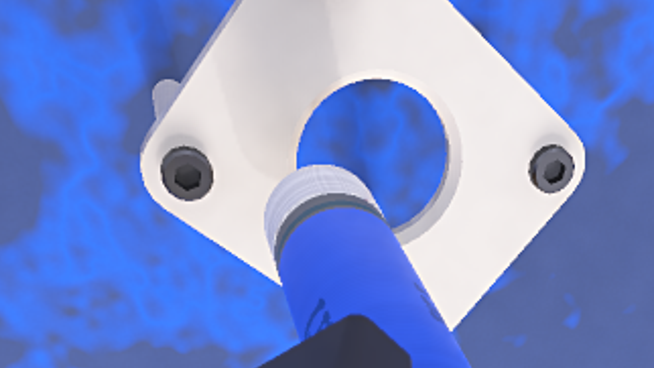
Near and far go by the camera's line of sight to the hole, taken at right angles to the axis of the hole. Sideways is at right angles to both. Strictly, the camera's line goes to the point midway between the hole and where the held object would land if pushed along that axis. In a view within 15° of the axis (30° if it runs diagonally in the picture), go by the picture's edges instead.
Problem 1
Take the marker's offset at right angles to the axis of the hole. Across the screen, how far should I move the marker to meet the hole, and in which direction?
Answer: 9.7 mm to the right
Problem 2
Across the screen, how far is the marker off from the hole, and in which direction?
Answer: 9.7 mm to the left
